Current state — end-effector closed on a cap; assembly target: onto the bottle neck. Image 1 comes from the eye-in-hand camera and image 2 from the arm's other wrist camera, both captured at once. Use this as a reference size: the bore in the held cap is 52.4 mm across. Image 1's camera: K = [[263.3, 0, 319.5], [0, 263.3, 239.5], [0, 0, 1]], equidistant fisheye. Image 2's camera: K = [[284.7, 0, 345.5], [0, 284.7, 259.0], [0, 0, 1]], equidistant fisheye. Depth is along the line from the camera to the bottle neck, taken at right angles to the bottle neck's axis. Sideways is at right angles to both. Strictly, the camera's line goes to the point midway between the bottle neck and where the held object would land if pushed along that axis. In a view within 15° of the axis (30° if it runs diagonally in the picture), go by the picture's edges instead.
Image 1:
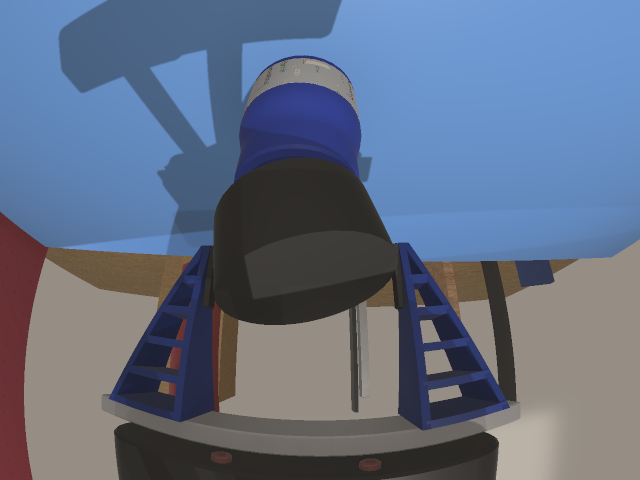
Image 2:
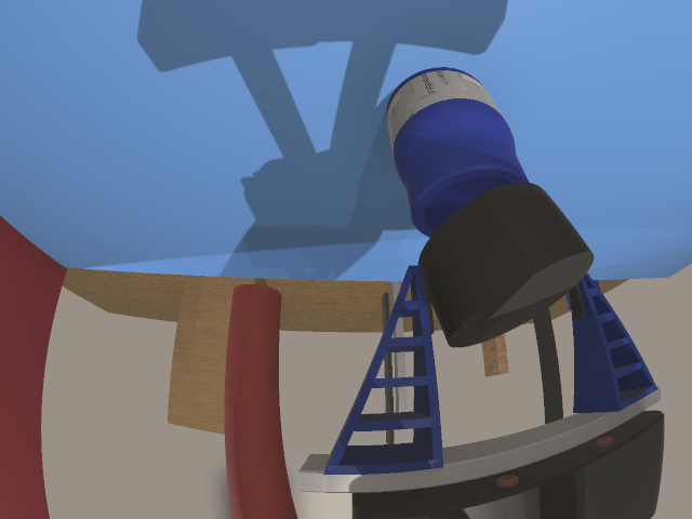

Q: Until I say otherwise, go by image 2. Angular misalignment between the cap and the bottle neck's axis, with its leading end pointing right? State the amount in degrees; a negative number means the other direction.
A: -16
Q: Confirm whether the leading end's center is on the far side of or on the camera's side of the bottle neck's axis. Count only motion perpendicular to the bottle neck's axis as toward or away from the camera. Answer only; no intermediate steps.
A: camera's side
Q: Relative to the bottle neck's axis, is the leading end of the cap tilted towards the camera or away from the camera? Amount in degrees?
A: 1° away
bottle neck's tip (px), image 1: (296, 192)
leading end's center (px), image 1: (293, 222)
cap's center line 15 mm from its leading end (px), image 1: (301, 257)
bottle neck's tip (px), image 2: (473, 211)
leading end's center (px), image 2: (487, 241)
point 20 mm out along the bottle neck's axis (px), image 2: (485, 256)
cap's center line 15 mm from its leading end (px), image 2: (508, 276)
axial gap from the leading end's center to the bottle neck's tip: 16.1 mm
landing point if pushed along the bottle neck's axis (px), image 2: (477, 205)
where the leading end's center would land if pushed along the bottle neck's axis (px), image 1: (295, 186)
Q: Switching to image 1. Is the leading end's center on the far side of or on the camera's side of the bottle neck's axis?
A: camera's side
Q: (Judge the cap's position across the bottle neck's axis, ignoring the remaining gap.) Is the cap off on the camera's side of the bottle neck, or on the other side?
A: the camera's side
